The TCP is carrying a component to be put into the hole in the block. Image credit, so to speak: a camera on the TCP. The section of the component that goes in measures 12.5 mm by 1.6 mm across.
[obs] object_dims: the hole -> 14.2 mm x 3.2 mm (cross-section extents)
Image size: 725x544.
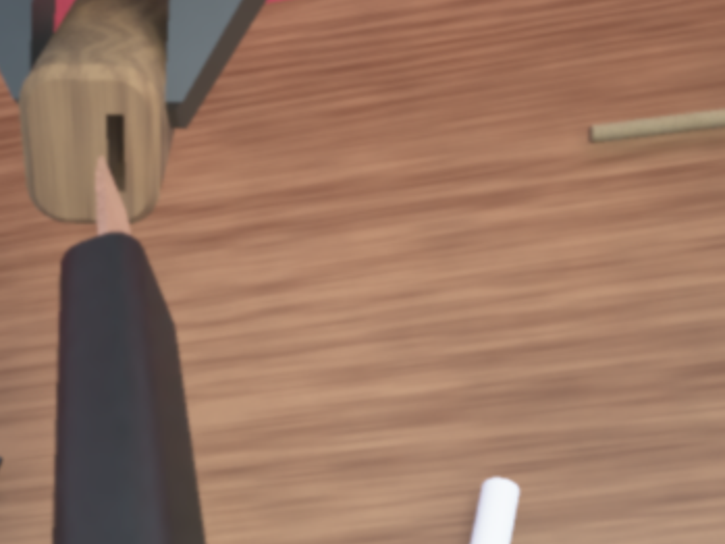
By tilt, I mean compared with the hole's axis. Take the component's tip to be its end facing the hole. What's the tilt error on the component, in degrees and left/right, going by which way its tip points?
9.2° left
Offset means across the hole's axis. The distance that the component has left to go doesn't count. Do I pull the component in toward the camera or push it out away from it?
Pull it in toward the camera, 2.8 mm.
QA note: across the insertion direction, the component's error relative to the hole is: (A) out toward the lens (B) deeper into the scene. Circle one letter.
B
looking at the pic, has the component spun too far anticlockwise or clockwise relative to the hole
anticlockwise
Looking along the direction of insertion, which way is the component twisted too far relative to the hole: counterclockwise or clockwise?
counterclockwise
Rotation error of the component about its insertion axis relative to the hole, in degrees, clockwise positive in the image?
-19.4
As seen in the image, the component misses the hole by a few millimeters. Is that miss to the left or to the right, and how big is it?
To the right, 1.1 mm
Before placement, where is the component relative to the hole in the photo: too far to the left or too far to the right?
It's too far to the right.
